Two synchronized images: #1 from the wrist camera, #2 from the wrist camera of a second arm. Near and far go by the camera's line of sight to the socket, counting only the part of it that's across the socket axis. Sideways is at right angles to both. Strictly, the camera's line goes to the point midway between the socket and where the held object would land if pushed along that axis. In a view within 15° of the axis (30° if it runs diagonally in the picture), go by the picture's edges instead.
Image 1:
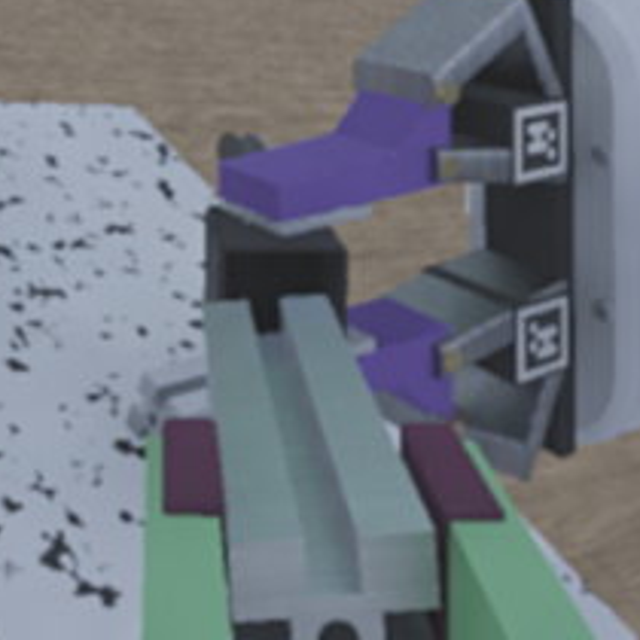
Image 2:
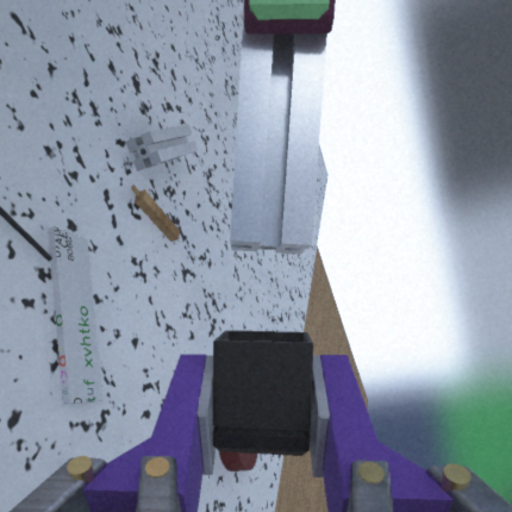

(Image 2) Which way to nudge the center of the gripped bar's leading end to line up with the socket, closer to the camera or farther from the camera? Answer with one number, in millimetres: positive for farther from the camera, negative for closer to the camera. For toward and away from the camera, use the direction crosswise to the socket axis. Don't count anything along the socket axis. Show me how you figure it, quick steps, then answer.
Image 2: leading end at (268, 247), socket at (264, 335)
Image 1: leading end at (267, 362), socket at (283, 310)
Let g be the gap along the axis, d the offset away from image 2's camera, and s the offset to the right in image 2
s ≈ 0.5 mm
In image 2 it looks 23.4 mm out along the axis: 0.99 g + 0.12 d = 23.4
In image 1 it looks -5.7 mm across the axis (right is positive): -0.92 d + 0.4 s = -5.7
Solving: g = 22.9 mm, d = 6.4 mm
Final answer: -6.4
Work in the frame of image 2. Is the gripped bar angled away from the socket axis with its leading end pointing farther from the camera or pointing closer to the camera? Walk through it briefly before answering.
If it were straight, the gripped bar would be seen about 94° from end-on
It's seen about 97° from end-on
Its tail end leans 97 - 94 = 3° farther from the camera, so its leading end points closer to the camera
Final answer: closer
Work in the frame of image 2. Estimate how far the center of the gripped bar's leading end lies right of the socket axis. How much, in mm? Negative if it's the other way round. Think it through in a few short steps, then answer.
Leading end at (268, 247), socket at (264, 335)
Gap along the axis ≈ 22.8 mm
Pushed straight in, it lands at (266, 333)
Its miss has a component of 1.7 px right
Scale that way ≈ 3.78 px/mm
Offset = 1.7 / 3.78 = 0.4 mm
Final answer: 0.4
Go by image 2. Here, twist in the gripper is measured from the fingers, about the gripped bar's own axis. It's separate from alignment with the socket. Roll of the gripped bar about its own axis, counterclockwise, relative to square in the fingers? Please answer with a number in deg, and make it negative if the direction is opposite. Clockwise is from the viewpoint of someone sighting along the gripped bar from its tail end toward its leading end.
5
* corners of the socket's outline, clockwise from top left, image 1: (226, 252), (342, 252), (340, 368), (224, 368)
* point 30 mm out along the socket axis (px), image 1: (316, 383)
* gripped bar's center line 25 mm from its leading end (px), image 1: (285, 431)
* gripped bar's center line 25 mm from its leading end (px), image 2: (274, 151)
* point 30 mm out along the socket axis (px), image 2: (267, 216)
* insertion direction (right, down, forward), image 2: [-0.01, 0.99, 0.13]
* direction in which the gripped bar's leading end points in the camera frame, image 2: [-0.06, 0.99, 0.08]
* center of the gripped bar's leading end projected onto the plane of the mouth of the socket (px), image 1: (248, 309)
